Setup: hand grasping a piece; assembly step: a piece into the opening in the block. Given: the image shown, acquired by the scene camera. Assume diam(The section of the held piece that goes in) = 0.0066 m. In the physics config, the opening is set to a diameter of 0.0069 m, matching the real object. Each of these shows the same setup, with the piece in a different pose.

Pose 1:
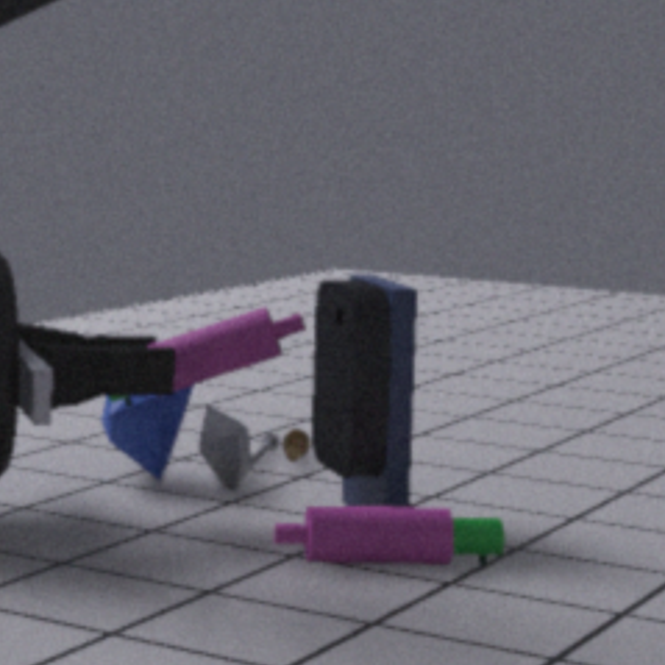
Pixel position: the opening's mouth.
(339, 316)
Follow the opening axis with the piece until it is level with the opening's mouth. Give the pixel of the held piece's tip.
(339, 320)

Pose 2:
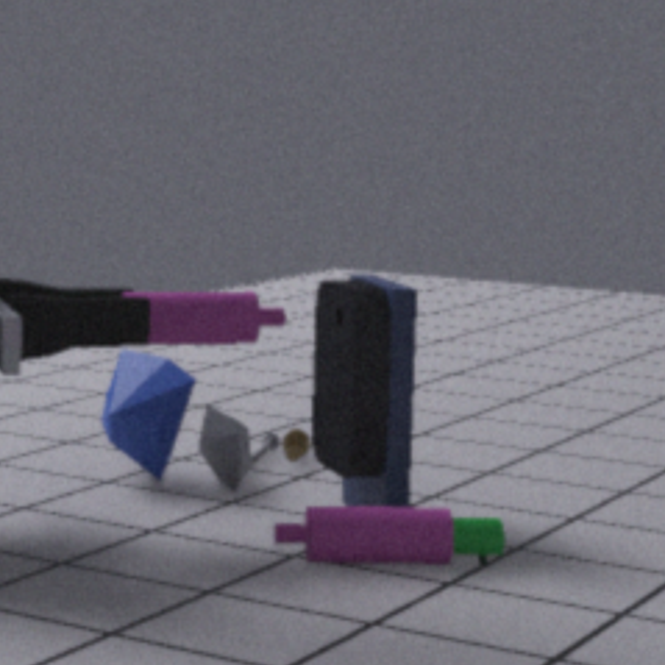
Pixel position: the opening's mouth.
(339, 316)
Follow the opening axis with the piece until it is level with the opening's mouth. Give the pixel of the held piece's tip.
(339, 316)

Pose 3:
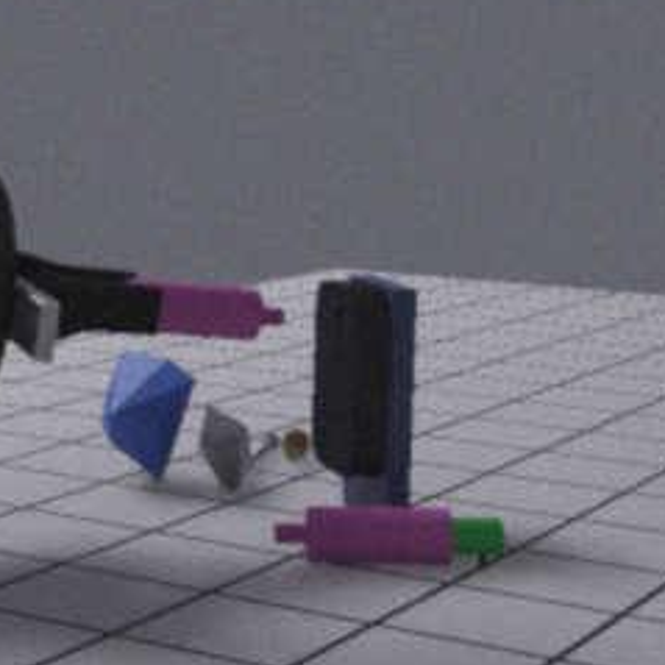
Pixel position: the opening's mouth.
(339, 316)
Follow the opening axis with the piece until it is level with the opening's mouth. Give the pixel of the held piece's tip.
(339, 316)

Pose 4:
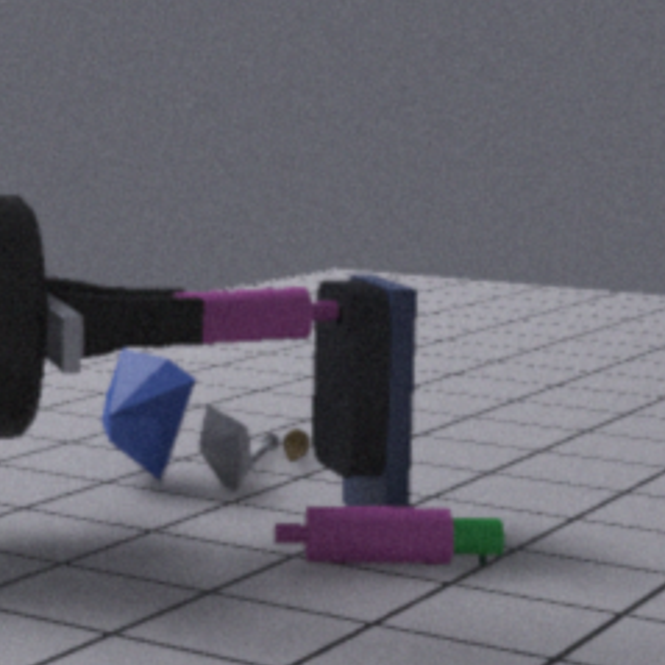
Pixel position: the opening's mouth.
(339, 316)
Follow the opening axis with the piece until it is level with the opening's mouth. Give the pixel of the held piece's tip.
(341, 310)

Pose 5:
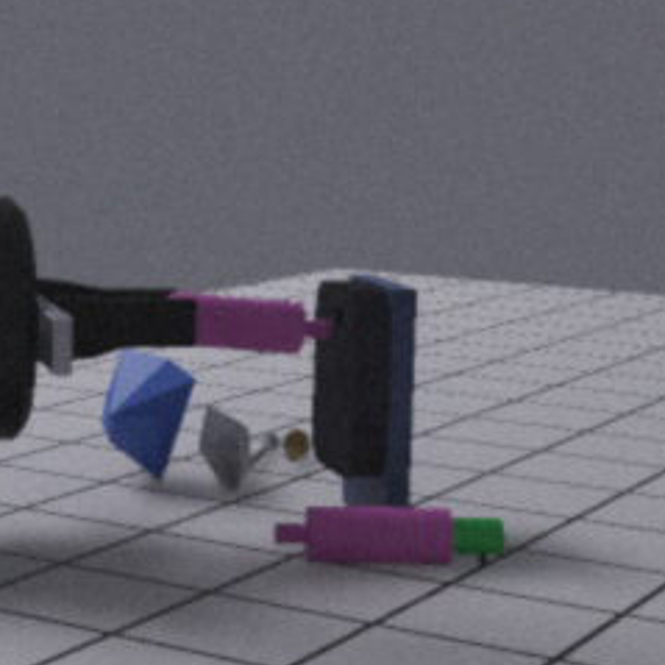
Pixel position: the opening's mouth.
(339, 316)
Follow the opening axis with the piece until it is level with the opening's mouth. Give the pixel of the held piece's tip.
(341, 330)
